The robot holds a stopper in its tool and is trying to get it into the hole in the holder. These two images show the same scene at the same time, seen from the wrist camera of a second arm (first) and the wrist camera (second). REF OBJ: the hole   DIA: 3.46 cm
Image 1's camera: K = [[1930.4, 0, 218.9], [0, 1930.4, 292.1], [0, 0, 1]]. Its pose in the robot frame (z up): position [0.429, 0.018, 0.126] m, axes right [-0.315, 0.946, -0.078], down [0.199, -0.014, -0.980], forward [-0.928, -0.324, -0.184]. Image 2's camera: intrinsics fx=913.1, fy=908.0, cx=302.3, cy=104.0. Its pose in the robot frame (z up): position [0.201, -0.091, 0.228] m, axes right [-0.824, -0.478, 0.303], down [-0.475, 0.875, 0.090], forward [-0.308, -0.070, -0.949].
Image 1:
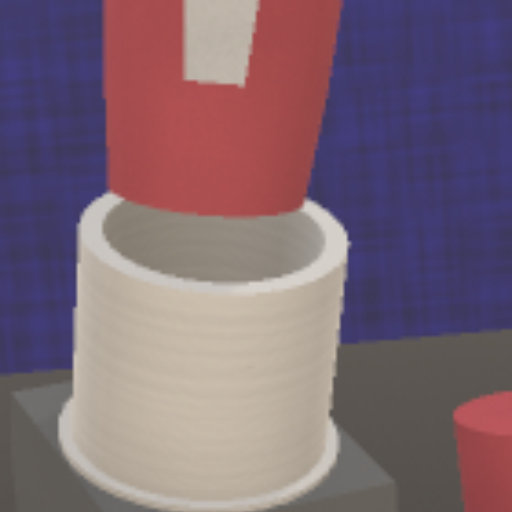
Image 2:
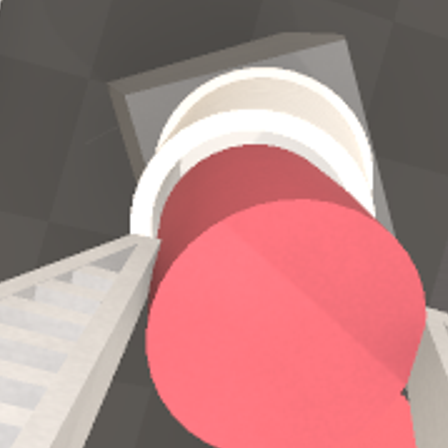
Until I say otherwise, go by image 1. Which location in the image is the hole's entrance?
(214, 231)
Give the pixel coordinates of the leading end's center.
(206, 193)
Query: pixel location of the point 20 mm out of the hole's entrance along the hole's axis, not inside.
(223, 111)
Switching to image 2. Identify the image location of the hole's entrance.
(253, 229)
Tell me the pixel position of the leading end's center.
(251, 232)
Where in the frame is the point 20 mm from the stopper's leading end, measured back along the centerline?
(271, 284)
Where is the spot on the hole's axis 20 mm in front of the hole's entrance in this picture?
(244, 271)
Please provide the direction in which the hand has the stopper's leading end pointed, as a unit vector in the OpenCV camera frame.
[-0.19, -0.23, 0.95]
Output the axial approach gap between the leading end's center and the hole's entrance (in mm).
6.4
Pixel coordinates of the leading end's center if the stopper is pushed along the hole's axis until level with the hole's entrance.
(254, 220)
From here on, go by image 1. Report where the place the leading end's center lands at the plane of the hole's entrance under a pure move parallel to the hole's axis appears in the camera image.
(203, 231)
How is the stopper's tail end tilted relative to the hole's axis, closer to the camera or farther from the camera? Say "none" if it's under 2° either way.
farther
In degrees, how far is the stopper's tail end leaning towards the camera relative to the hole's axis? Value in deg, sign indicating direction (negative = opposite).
-12
